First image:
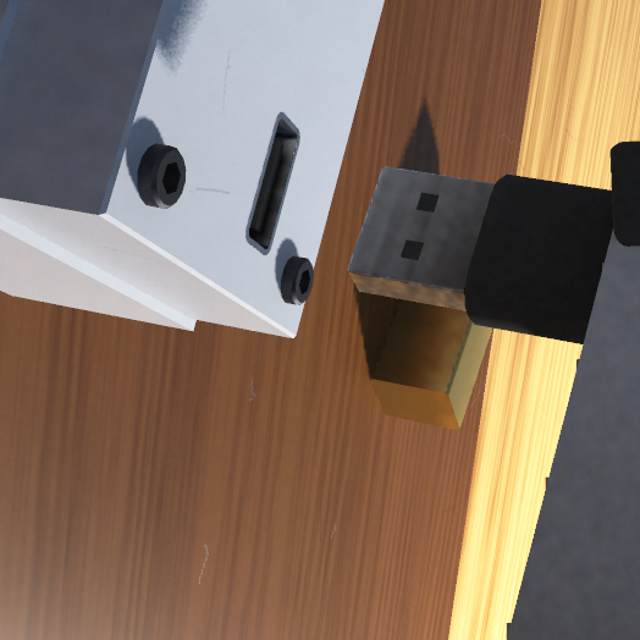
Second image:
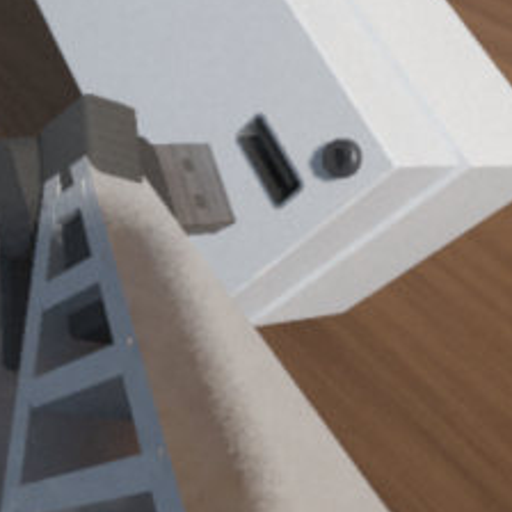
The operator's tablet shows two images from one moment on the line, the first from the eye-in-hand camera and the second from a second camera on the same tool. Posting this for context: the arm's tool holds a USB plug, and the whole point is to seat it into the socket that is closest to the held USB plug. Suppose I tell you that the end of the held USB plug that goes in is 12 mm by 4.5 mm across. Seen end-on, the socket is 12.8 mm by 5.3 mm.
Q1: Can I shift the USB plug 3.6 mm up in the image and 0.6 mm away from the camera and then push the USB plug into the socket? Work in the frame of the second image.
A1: No. Roll the USB plug 11 deg counterclockwise, as seen from its back end. Then make that move, and slide it straight in.
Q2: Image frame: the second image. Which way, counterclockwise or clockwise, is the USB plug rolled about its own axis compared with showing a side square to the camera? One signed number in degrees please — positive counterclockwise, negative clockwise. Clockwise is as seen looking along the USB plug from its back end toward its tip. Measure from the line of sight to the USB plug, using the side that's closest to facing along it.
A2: 22
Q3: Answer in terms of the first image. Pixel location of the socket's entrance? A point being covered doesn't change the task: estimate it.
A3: (273, 184)
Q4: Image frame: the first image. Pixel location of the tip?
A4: (369, 228)
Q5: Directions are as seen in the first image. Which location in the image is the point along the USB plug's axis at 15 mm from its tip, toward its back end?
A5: (516, 253)
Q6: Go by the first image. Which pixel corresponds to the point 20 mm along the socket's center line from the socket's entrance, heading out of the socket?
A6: (459, 214)
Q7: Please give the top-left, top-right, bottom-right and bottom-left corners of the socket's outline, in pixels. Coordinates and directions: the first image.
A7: (279, 116), (298, 136), (267, 251), (247, 235)
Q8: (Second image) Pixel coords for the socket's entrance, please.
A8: (268, 160)
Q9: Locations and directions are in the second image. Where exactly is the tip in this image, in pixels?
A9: (212, 188)
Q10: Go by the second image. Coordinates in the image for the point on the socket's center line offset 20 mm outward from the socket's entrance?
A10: (166, 163)
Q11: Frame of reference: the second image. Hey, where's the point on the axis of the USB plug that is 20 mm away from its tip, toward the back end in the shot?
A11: (100, 193)
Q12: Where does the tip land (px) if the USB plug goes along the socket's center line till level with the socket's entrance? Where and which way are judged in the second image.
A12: (271, 185)
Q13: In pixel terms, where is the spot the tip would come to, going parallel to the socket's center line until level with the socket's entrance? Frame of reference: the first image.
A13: (259, 209)
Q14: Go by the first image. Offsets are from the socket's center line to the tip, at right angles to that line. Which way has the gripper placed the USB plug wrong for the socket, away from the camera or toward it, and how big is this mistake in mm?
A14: Toward the camera, 2.4 mm.
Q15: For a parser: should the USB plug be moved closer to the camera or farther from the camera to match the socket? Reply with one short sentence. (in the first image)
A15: It should be moved farther from the camera.
